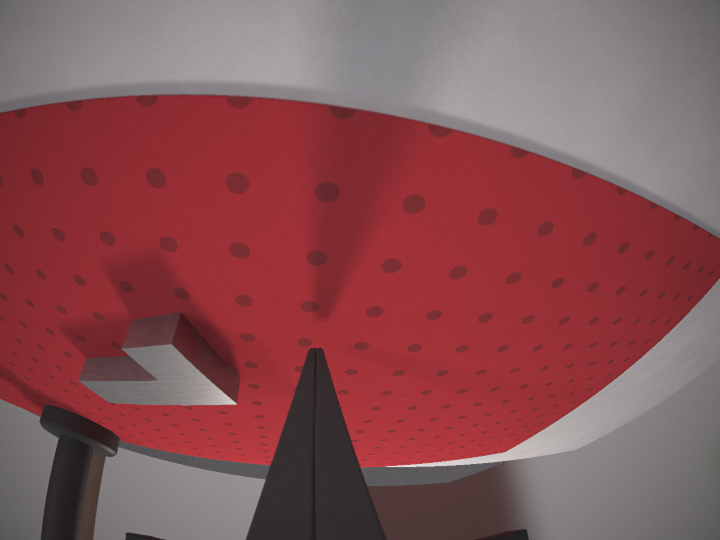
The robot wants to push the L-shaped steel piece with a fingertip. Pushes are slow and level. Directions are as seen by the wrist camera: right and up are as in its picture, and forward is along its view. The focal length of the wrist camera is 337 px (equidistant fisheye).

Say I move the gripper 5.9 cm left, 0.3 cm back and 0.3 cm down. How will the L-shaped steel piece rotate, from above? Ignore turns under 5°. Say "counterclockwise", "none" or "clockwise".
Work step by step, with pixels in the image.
The push goes from (316, 351) to (174, 351).
In the image, it goes mostly left.
The center of mass is at (154, 375).
The push's line passes above the center of mass.
Pushing left, above the center of mass, turns it counterclockwise.
Answer: counterclockwise

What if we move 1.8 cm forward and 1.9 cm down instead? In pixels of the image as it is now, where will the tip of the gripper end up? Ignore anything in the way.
(322, 384)

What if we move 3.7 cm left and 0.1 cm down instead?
(222, 348)

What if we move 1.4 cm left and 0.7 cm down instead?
(281, 369)

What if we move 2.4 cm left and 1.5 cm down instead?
(256, 386)
